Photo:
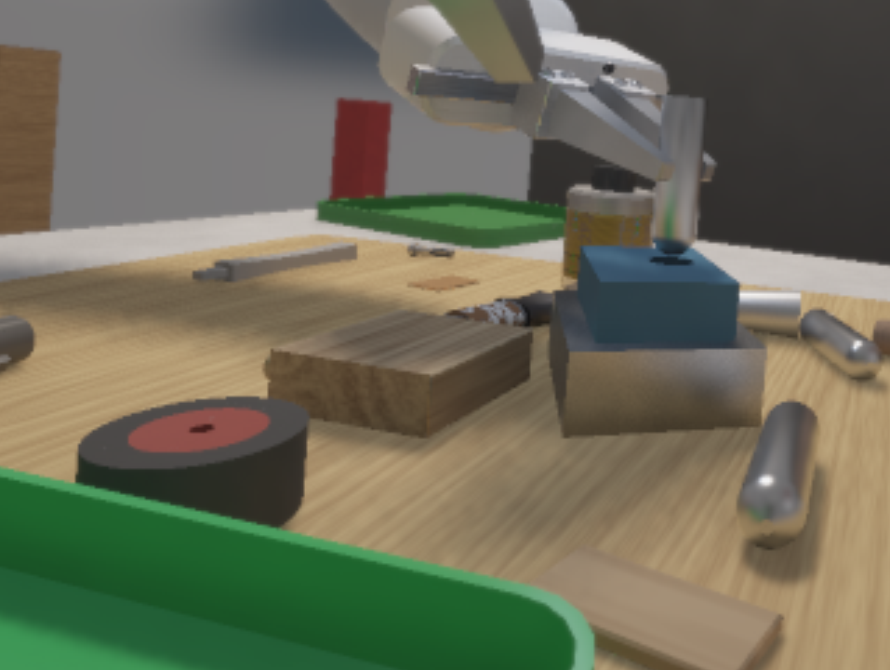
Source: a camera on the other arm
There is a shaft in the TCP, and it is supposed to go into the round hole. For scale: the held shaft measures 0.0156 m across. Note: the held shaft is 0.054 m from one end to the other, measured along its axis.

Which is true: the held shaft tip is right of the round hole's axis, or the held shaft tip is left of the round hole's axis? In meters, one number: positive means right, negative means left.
0.0001

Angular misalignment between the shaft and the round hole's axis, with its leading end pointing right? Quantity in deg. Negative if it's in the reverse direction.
0

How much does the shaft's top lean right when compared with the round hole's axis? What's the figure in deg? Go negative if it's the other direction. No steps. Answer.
0

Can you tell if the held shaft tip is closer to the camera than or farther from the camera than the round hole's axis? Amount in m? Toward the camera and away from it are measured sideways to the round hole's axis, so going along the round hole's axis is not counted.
Hard to tell from this view: somewhere between 0.0090 m closer and 0.0140 m farther. A closer look or another angle would help.

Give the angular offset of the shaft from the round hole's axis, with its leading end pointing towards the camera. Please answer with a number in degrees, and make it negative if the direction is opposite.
0

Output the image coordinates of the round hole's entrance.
[671, 260]

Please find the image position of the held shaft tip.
[672, 255]

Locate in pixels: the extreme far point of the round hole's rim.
[671, 256]

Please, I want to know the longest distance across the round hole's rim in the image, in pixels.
46 px

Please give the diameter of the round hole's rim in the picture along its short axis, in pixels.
8 px

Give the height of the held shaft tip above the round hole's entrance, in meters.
0.0021 m

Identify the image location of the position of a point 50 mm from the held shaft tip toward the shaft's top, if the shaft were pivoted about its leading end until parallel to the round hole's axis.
[684, 110]

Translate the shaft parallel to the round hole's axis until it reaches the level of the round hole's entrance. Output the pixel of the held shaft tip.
[671, 261]

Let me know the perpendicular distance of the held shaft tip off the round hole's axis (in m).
0.0001 m
